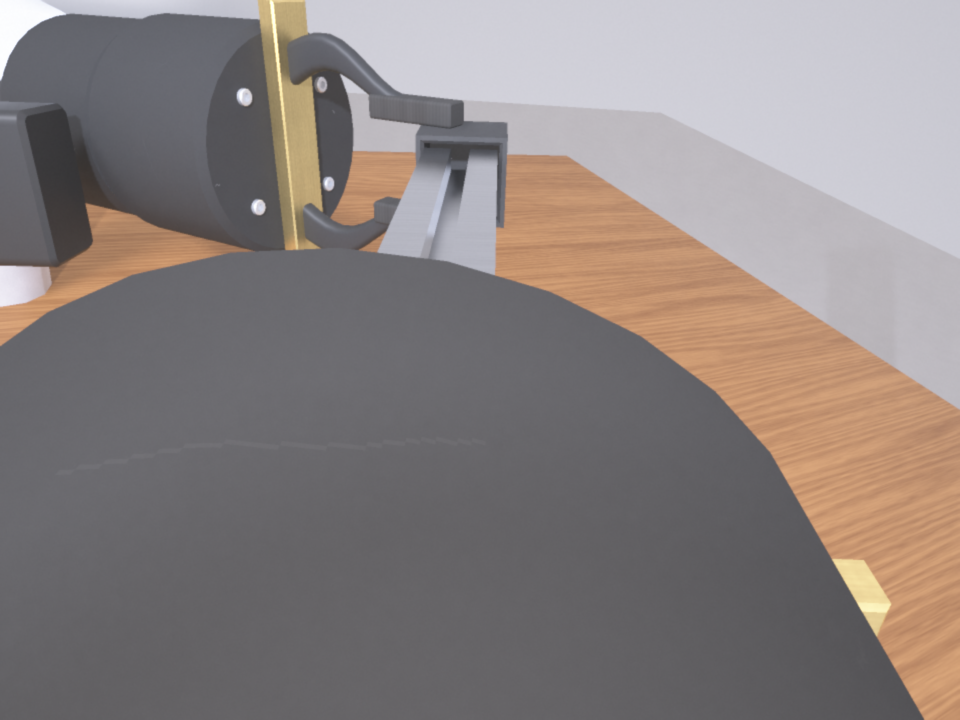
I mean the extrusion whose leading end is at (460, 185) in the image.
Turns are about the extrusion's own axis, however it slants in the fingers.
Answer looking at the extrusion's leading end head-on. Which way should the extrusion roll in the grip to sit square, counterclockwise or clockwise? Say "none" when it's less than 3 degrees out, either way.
none
